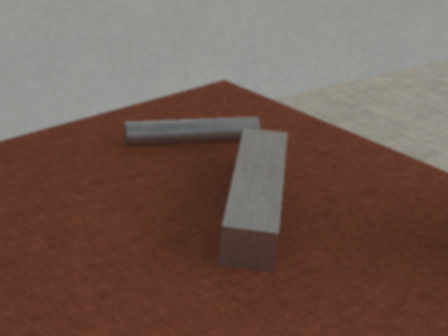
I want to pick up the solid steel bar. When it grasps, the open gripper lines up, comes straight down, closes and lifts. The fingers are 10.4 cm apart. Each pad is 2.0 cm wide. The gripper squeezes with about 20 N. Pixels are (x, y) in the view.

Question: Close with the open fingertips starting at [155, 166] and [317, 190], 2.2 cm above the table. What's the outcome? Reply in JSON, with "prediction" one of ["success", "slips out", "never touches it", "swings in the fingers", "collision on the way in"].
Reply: {"prediction": "success"}
